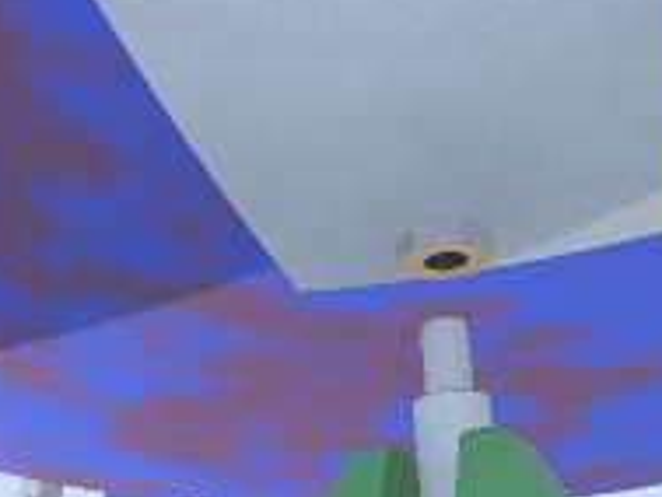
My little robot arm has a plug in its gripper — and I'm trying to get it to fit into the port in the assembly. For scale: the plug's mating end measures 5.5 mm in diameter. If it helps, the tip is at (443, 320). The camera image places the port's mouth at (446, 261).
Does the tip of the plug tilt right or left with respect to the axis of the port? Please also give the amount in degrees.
0°
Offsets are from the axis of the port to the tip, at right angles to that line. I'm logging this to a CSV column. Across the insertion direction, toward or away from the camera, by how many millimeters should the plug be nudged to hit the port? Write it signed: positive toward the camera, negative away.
2.5
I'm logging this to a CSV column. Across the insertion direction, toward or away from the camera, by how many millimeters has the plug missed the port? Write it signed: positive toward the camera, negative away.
-2.5
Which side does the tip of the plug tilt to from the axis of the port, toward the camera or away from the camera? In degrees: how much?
toward, 1°
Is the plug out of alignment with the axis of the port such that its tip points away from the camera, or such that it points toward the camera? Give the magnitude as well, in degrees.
toward, 1°
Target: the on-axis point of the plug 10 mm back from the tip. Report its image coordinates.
(450, 393)
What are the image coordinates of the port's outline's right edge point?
(468, 258)
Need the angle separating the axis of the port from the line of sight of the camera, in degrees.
65°
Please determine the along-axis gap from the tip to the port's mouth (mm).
7.4 mm
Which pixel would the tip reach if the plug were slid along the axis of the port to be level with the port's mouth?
(437, 270)
